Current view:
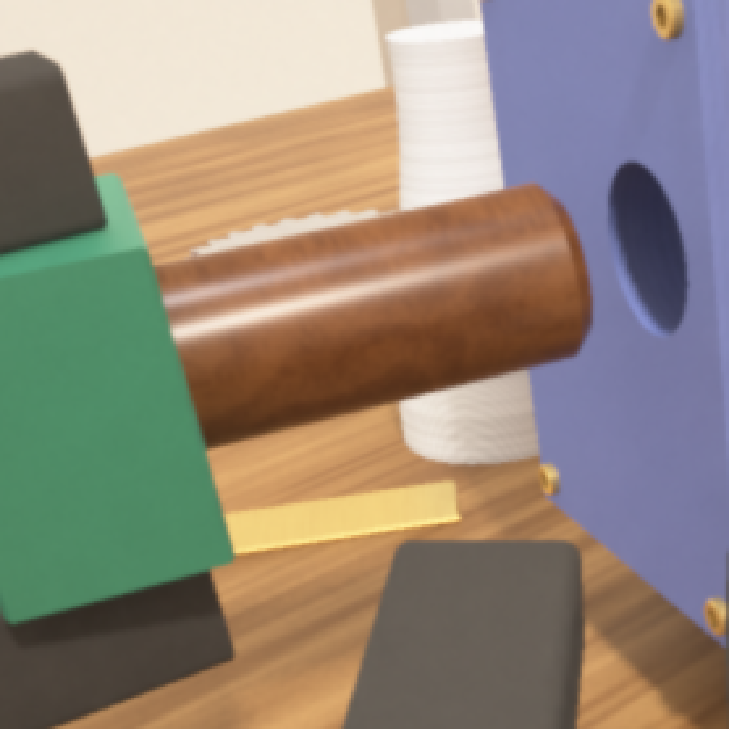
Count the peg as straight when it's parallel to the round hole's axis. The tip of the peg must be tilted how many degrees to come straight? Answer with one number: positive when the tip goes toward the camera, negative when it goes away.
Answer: -6°
